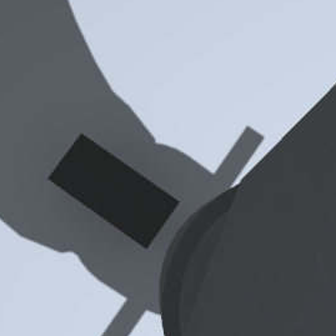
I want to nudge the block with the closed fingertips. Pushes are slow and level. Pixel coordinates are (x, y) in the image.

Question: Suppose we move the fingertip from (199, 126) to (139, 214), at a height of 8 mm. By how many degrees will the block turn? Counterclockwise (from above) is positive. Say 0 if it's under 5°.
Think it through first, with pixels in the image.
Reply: In the image, it goes mostly down.
The center of mass is at (116, 193).
The push's line passes right of the center of mass.
Pushing down, right of the center of mass, turns it clockwise.
Answer: -42
